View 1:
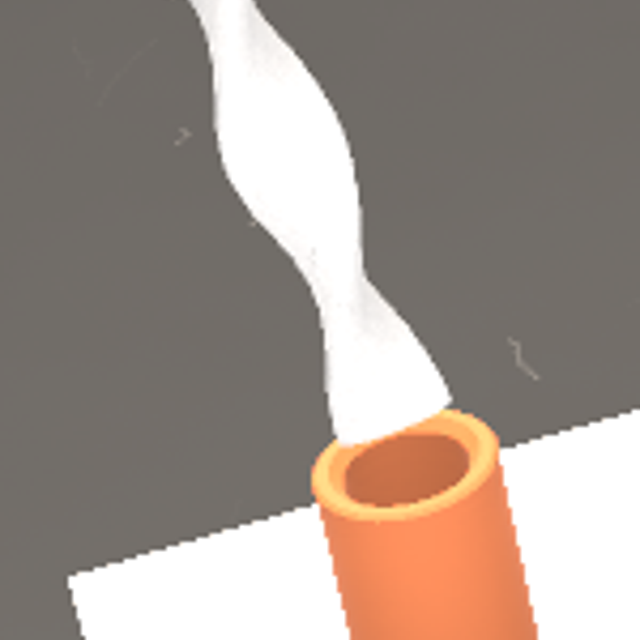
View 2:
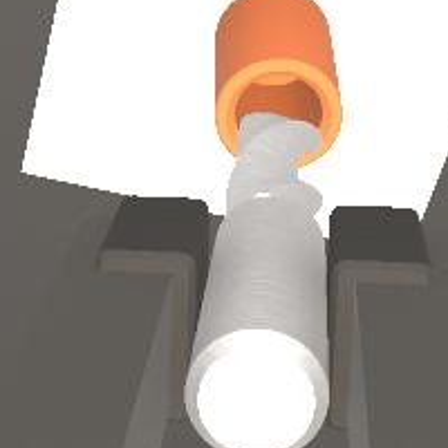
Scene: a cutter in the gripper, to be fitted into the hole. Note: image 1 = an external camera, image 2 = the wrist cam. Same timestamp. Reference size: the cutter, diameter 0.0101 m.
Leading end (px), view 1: (395, 422)
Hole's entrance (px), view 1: (404, 460)
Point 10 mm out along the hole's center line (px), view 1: (382, 363)
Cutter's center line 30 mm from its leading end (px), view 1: (265, 104)
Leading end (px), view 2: (280, 134)
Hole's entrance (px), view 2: (279, 118)
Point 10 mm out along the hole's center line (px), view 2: (282, 159)
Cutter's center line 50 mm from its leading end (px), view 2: (267, 273)
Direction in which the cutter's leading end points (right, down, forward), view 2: [0.03, -0.30, 0.95]
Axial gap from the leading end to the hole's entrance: 4 mm
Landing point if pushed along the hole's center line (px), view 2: (279, 118)
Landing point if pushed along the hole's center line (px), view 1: (404, 460)
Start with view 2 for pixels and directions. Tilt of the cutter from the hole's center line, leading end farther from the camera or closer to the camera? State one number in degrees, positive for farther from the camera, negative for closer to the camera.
16
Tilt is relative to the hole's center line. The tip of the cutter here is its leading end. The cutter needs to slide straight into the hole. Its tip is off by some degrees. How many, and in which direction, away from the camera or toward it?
16 degrees, away from the camera.
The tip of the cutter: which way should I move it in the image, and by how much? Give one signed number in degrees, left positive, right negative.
2°
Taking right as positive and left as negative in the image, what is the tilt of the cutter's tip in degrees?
2°
